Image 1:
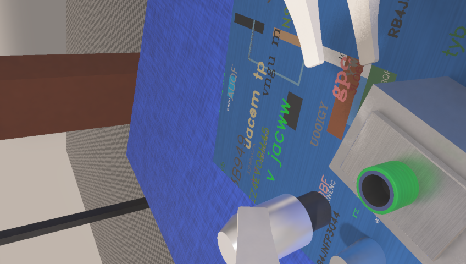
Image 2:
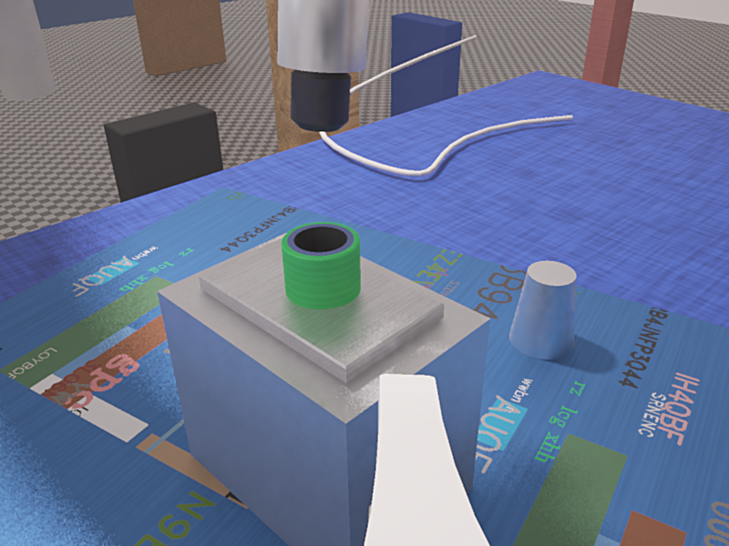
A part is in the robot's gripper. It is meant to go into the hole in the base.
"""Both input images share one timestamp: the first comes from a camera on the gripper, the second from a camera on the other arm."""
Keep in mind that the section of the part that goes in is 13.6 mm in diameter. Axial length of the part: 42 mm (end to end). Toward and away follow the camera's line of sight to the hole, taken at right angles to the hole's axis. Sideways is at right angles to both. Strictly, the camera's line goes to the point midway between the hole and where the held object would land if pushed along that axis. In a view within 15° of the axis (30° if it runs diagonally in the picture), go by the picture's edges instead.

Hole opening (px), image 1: [375, 190]
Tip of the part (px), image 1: [322, 206]
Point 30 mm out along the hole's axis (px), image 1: [325, 207]
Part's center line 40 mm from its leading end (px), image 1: [233, 247]
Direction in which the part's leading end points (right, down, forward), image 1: [0.85, -0.25, 0.46]
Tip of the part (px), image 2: [319, 127]
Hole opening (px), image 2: [320, 239]
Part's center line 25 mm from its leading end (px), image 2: [323, 13]
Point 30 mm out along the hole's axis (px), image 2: [314, 127]
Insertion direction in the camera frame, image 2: [0.01, 0.85, 0.52]
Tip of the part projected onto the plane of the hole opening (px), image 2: [324, 240]
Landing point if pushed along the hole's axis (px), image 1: [373, 189]

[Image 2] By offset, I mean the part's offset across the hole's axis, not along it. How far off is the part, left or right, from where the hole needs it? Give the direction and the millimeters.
1.0 mm right

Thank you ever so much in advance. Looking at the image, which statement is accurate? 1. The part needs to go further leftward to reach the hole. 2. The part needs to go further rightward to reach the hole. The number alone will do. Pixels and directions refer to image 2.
1

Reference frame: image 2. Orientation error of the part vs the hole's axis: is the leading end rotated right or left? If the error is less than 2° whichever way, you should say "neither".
Left

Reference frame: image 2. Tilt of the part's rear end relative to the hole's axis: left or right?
Right

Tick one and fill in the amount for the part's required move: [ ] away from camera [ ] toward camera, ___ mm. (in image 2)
Away from camera, 0.6 mm

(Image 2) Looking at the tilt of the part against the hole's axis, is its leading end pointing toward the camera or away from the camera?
Toward

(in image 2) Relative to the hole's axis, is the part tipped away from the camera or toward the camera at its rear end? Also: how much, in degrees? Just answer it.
Away, 6°
